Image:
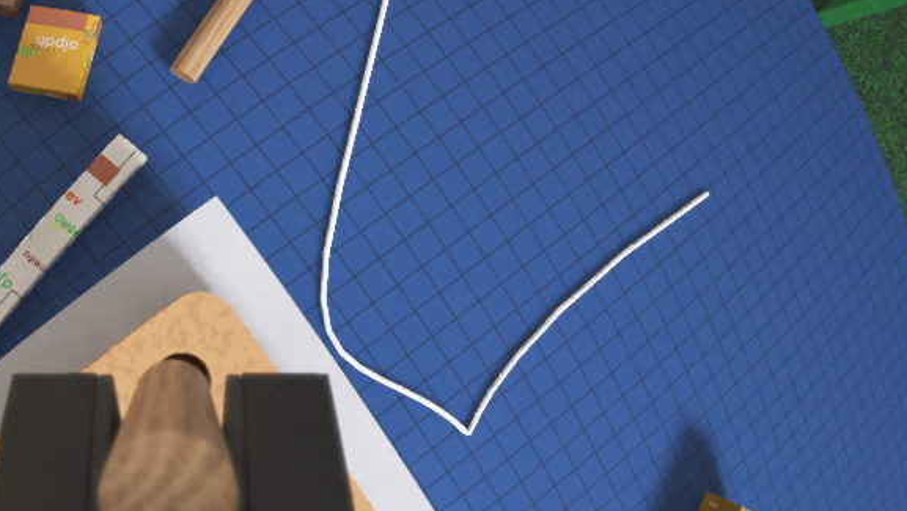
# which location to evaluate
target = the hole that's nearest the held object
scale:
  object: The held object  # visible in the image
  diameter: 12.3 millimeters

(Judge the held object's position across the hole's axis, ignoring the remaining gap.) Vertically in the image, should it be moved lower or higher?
Lower
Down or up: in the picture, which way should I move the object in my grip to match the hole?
down
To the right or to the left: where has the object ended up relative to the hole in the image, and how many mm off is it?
To the left, 2 mm
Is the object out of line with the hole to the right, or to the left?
left
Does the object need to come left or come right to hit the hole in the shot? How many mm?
Right, 2 mm
